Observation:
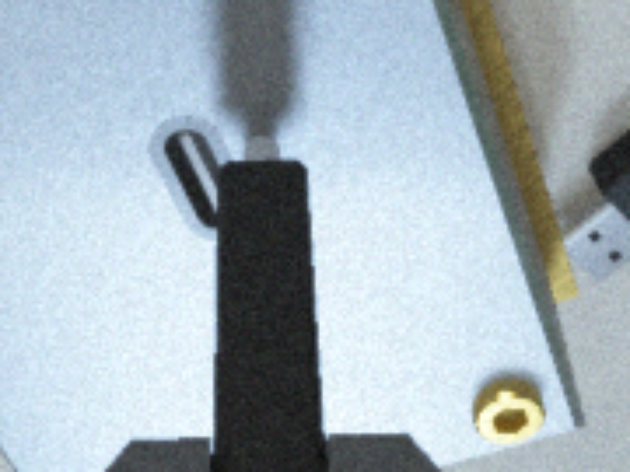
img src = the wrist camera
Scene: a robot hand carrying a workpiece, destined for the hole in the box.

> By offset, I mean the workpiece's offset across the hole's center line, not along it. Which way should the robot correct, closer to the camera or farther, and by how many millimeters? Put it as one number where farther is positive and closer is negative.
+1.5 mm
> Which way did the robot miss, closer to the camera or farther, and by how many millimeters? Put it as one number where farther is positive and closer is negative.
-1.5 mm
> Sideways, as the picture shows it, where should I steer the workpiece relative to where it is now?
Further left
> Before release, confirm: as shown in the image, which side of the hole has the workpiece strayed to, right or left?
Right
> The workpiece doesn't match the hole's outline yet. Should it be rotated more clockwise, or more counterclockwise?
It should be rotated more counterclockwise.
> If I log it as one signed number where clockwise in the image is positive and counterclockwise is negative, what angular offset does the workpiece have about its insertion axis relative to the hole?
20°
